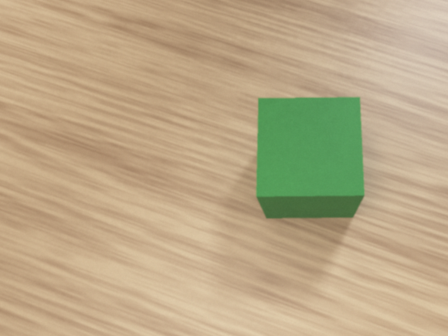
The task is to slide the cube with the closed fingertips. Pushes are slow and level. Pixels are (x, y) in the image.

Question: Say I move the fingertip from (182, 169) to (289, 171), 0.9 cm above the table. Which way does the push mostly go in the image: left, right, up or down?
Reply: right

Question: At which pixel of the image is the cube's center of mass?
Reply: (309, 162)

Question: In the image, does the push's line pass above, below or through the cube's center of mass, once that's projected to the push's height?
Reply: Through it

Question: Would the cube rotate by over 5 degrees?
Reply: No
